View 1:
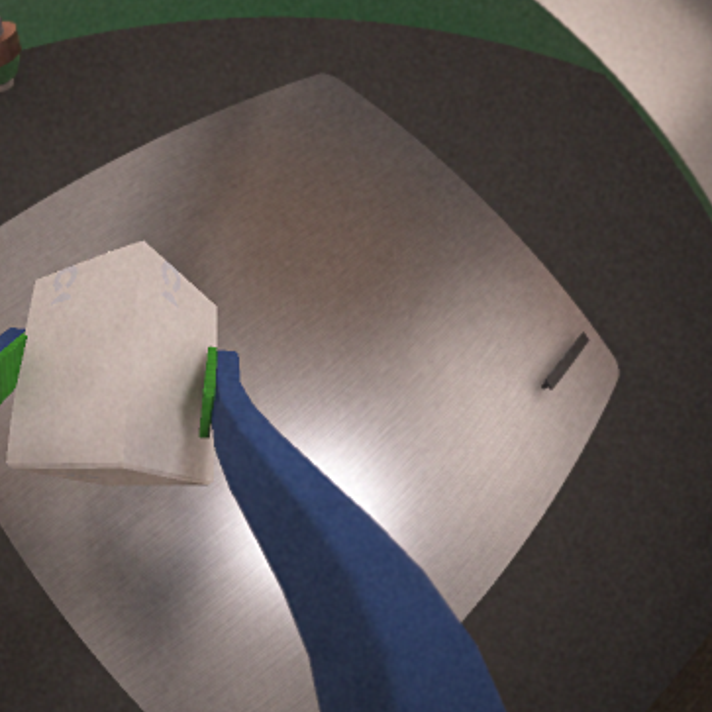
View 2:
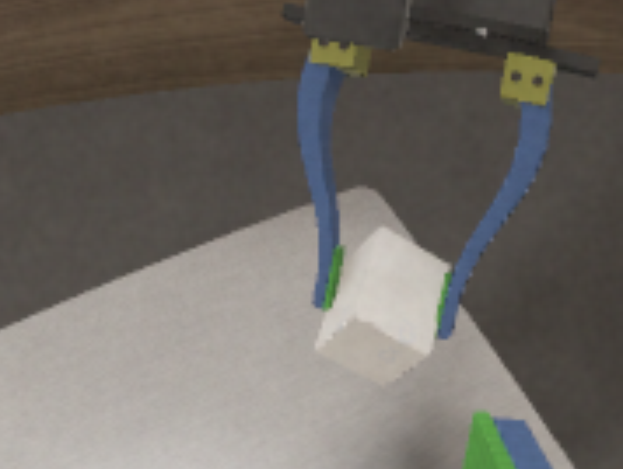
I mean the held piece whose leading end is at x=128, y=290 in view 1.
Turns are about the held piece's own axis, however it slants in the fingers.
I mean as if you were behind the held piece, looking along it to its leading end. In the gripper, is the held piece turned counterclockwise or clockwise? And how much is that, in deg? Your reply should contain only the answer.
Counterclockwise, 31°

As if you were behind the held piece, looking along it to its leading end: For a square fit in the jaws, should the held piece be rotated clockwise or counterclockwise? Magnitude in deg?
Clockwise, 31°

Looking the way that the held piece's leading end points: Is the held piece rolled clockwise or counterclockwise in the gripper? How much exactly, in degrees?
Counterclockwise, 31°

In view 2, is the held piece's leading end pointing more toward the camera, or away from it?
Toward
